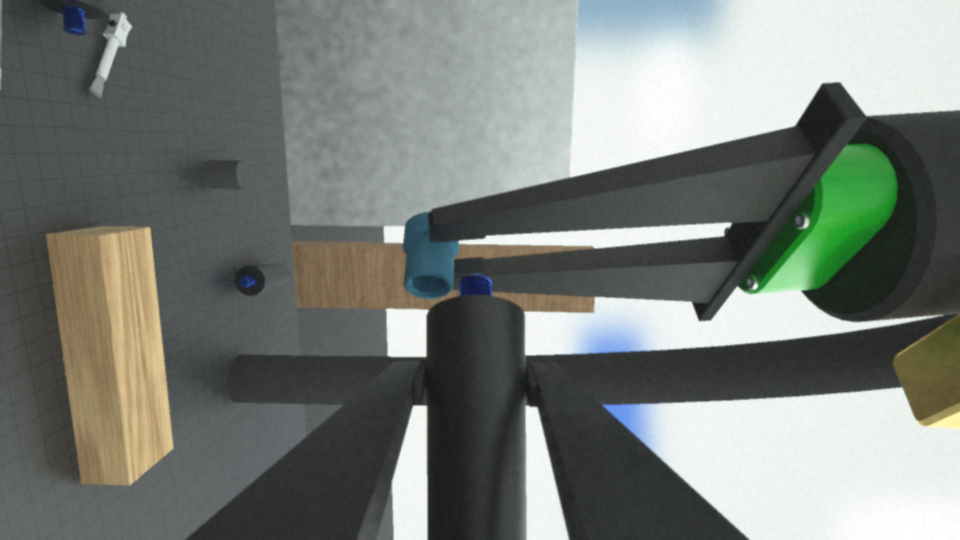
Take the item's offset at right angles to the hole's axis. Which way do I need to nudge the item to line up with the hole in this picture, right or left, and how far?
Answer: Left, 14 mm
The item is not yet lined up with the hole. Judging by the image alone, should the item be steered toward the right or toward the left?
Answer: Toward the left
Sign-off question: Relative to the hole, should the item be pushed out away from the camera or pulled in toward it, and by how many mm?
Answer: Out away from the camera, 5 mm
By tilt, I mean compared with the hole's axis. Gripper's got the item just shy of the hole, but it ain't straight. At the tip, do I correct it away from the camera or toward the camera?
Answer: Away
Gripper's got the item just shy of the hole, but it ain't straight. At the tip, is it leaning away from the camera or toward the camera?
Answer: Toward
